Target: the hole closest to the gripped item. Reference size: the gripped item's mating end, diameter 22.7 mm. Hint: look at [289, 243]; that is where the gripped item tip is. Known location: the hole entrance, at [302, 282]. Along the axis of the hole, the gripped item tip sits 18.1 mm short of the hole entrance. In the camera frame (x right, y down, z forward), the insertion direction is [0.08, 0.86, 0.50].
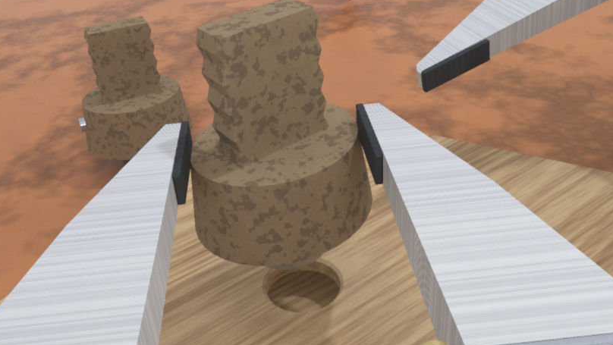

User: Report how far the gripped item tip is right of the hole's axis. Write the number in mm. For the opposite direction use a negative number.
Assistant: -2.9

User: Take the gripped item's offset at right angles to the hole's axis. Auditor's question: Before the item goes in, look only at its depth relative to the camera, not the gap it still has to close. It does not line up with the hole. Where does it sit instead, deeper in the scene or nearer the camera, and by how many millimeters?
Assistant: Nearer the camera, 3.2 mm

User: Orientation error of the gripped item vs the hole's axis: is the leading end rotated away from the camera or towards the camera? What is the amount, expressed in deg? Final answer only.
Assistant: away, 1°
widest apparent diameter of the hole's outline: 75 px
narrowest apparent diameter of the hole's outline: 52 px
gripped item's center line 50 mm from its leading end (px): [266, 87]
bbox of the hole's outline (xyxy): [265, 257, 340, 309]
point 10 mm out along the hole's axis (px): [300, 257]
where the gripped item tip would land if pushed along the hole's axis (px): [294, 290]
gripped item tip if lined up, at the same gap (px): [298, 235]
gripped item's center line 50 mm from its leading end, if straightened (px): [273, 84]
